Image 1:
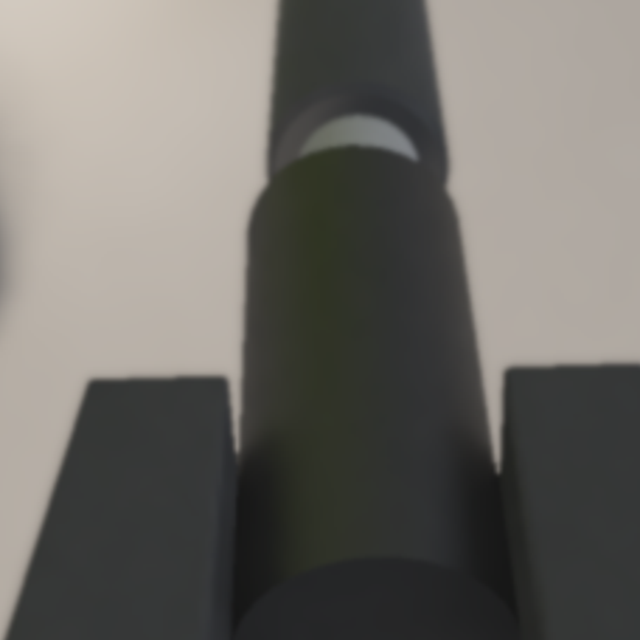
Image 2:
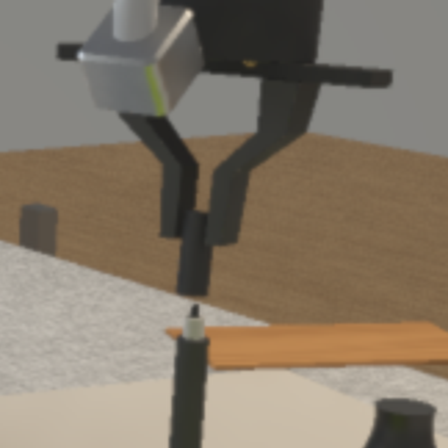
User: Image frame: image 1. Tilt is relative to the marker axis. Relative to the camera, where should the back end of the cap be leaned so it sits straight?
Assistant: Toward the camera
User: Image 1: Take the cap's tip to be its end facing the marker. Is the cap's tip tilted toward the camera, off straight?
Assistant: Yes.
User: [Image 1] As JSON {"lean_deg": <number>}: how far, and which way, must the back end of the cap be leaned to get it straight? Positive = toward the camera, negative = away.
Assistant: {"lean_deg": 6}
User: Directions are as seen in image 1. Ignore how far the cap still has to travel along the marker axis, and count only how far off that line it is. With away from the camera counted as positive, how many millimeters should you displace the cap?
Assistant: 4 mm
